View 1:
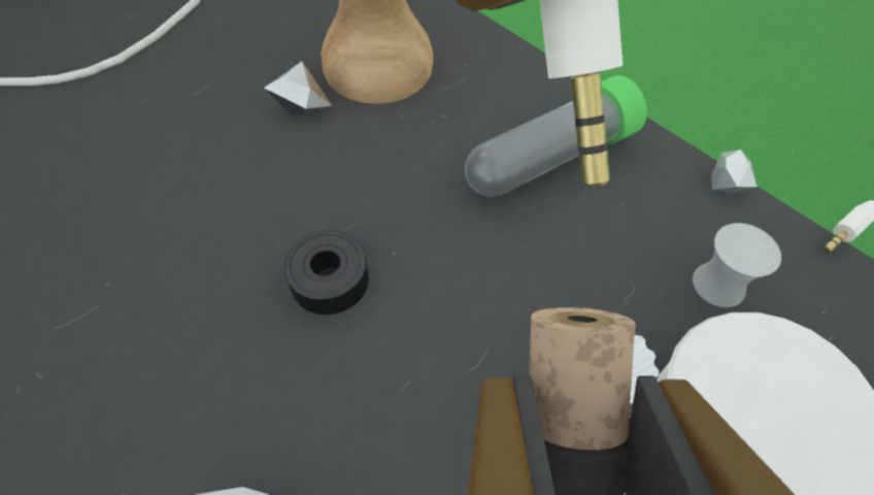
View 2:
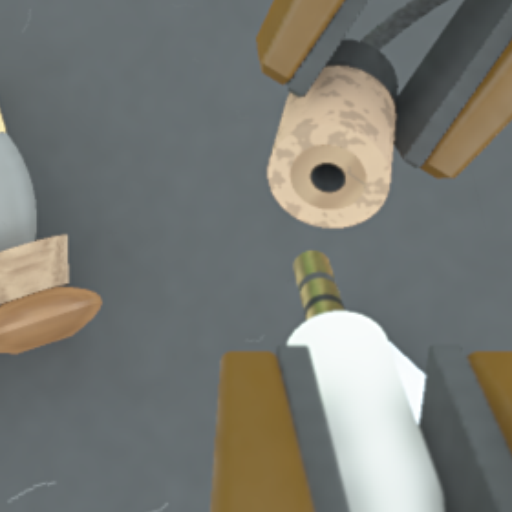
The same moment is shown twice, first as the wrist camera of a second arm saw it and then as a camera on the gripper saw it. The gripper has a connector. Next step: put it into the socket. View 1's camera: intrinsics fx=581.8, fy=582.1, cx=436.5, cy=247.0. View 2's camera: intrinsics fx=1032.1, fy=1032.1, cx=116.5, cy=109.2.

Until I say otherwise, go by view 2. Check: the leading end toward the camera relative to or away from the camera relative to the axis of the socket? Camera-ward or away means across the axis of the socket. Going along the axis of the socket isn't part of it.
toward
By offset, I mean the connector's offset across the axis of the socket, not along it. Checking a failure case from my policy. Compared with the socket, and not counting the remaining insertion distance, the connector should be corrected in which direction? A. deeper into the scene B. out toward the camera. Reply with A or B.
A
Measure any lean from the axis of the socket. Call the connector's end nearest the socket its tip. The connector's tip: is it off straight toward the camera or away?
Away, by 5°.
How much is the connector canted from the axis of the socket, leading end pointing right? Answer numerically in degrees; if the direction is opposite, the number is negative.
-14
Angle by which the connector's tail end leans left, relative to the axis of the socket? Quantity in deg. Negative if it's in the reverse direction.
-14
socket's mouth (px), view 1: [582, 319]
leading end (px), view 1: [595, 184]
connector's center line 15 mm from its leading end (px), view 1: [584, 62]
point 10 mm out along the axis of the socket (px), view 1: [586, 244]
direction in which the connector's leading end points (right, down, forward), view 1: [0.18, 0.94, 0.29]
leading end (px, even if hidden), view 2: [310, 263]
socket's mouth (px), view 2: [327, 177]
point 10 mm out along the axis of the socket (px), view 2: [318, 227]
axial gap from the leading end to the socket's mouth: 18 mm
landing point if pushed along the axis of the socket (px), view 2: [328, 168]
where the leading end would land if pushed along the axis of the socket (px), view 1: [588, 321]
